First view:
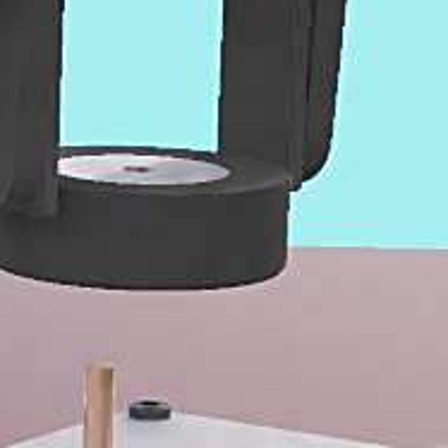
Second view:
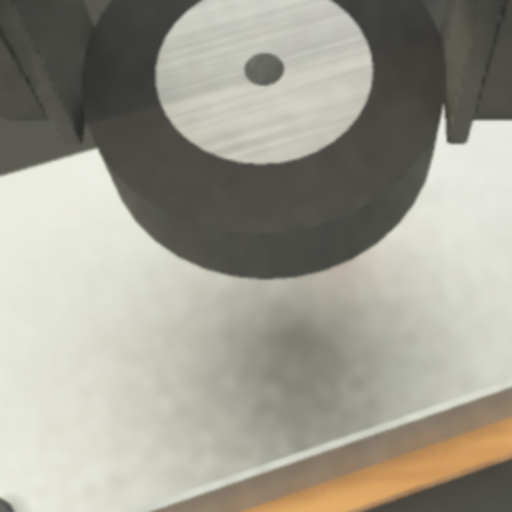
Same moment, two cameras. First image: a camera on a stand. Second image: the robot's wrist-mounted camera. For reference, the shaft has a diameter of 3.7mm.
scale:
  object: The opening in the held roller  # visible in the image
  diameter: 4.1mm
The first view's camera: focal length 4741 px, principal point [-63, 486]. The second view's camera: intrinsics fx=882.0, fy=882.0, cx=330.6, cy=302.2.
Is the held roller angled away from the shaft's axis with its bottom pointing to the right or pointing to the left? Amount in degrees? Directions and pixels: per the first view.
0°
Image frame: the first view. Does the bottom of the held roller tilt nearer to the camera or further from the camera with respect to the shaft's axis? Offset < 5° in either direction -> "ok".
ok
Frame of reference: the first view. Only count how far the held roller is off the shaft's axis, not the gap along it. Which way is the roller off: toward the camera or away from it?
Away from the camera, 9.6 mm.
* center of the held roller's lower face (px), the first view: [135, 264]
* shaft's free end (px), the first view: [100, 364]
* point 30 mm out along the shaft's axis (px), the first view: [109, 121]
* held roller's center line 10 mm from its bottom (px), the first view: [138, 184]
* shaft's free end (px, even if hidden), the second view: [348, 146]
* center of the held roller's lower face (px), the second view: [271, 132]
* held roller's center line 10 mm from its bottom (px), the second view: [265, 80]
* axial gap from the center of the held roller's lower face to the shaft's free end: 10.9 mm
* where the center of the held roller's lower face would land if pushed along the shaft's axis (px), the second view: [276, 180]
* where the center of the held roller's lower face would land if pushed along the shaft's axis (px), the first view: [131, 350]
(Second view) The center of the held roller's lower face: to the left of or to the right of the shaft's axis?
left
